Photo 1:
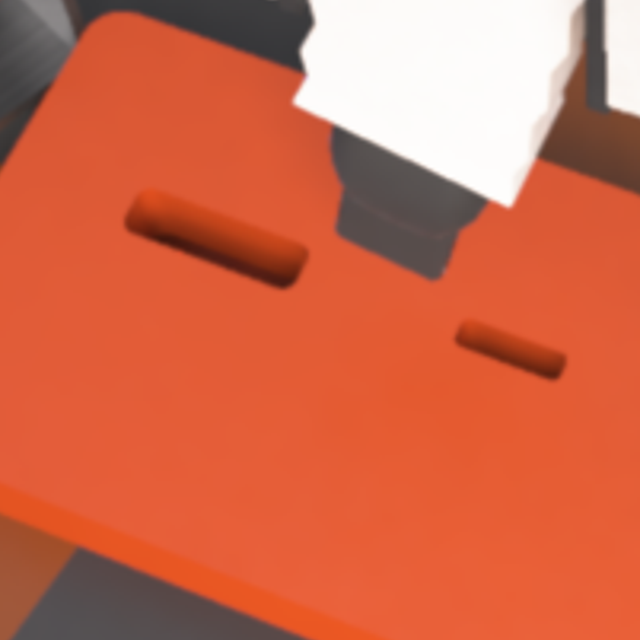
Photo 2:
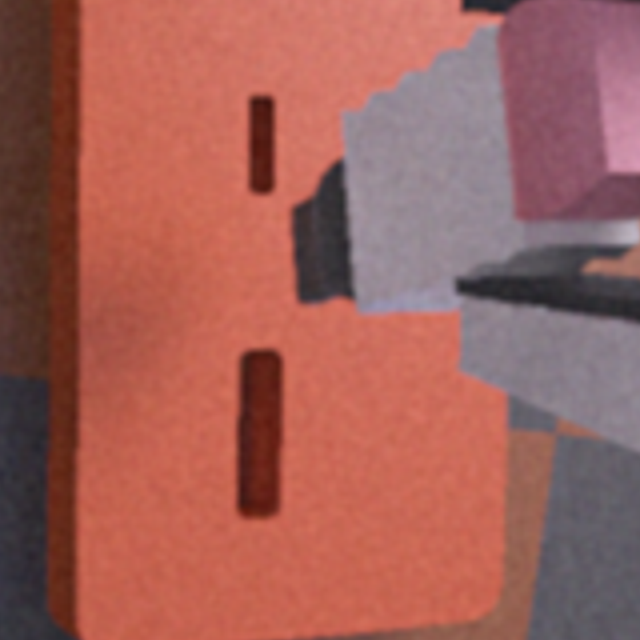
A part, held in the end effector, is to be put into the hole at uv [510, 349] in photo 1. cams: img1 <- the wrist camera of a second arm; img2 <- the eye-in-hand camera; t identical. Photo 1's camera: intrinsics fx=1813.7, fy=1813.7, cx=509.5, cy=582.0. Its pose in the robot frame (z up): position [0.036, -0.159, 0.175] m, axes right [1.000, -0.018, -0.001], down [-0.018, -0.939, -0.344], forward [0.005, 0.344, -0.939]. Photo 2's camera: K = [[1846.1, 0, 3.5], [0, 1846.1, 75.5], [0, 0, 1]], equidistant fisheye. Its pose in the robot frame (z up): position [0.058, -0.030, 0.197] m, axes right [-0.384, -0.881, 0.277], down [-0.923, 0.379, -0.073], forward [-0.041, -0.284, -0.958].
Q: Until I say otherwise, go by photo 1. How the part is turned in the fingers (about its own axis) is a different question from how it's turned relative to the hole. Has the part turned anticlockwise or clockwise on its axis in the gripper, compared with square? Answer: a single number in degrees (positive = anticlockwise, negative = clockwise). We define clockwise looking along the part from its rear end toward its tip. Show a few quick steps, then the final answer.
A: Across its tip, its midline runs from (340, 223) to (442, 271)
Square in the fingers, that would run from (340, 222) to (442, 272)
So it's rolled about 0°
Final answer: 0
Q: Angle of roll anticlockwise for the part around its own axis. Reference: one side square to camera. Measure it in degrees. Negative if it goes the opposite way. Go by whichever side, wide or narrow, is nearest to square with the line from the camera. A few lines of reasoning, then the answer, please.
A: Across its tip, its midline runs from (340, 223) to (442, 271)
Square to the camera, that would run from (337, 232) to (445, 262)
So it's rolled about 11° clockwise
Final answer: -11
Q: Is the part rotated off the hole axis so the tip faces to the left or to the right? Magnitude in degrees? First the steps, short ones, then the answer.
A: Tip at (391, 247)
20 mm back along its center line: (432, 95)
If it were straight, that would be at (371, 84)
The difference has a component of 59.2 px to the right
At about 15.77 px/mm, that's 59.2 / 15.77 = 3.8 mm
Its rear end leans asin(3.8 / 20) = 11° that way, so its tip points to the left
Final answer: Left, 11 degrees
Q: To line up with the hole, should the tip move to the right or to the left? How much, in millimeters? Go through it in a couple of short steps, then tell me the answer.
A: Tip at (391, 247), hole at (510, 349)
Gap along the axis ≈ 8.9 mm
Pushed straight in, it lands at (398, 306)
Its miss has a component of 109.2 px to the left
Scale that way ≈ 12.82 px/mm
Offset = 109.2 / 12.82 = 8.5 mm
Final answer: Right, 8.5 mm
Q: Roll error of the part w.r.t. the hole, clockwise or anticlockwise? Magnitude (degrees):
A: 0 degrees
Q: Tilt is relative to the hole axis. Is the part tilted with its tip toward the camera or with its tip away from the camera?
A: It's tilted 2° with its tip away from the camera.
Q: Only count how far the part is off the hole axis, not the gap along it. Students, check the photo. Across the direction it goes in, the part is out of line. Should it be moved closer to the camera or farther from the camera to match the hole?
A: Closer
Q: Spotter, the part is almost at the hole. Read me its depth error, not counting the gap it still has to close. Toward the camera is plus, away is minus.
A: -4.4 mm
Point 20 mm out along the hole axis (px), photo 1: (510, 211)
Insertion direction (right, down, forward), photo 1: [0.00, 0.34, 0.94]
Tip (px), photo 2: (304, 255)
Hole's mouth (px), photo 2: (262, 144)
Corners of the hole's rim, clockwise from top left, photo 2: (248, 93), (275, 93), (275, 195), (248, 195)
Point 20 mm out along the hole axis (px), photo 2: (366, 134)
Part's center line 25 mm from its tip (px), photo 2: (438, 195)
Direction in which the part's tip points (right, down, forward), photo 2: [-0.23, 0.26, 0.94]
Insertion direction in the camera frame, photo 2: [-0.28, 0.07, 0.96]
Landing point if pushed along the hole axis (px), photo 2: (261, 253)
